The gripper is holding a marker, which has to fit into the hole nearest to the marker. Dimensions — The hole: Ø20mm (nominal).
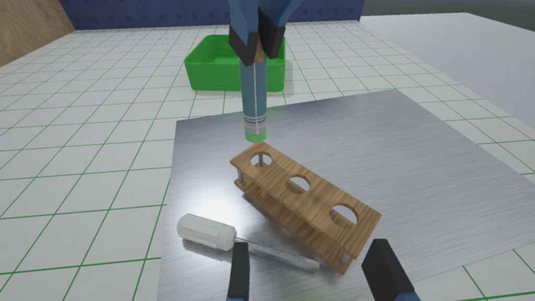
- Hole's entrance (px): [261, 158]
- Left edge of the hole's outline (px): [250, 159]
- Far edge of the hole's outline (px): [260, 151]
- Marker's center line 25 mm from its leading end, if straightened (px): [254, 112]
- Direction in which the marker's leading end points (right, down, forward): [0.00, 0.76, 0.65]
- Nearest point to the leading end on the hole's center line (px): [260, 141]
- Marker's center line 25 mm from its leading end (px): [254, 110]

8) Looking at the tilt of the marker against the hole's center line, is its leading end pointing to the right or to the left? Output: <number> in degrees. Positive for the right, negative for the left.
-1

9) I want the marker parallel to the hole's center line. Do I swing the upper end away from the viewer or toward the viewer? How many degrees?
4 degrees toward

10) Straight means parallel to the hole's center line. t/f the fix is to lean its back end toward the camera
true
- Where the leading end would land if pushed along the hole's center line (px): [257, 154]

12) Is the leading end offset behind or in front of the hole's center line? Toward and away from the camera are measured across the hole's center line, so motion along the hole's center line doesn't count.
Behind
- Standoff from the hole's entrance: 21.4 mm
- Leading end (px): [255, 137]
